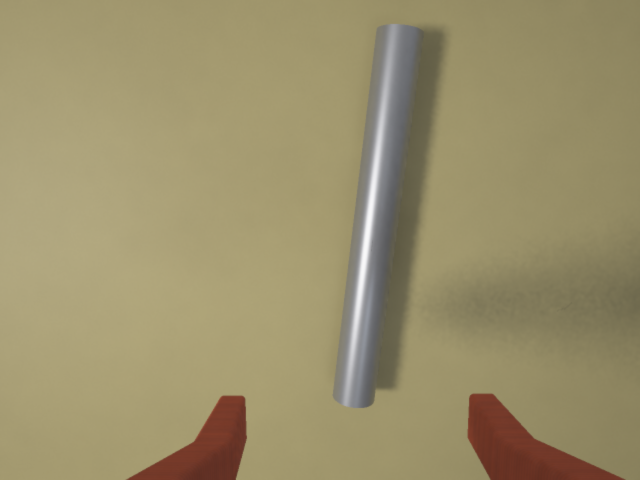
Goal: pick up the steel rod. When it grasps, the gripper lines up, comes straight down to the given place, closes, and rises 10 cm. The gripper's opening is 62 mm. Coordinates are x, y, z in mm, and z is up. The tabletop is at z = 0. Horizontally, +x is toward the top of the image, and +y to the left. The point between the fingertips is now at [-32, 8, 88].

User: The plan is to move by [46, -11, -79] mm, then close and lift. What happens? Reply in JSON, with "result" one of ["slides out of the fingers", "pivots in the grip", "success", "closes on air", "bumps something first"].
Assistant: {"result": "success"}
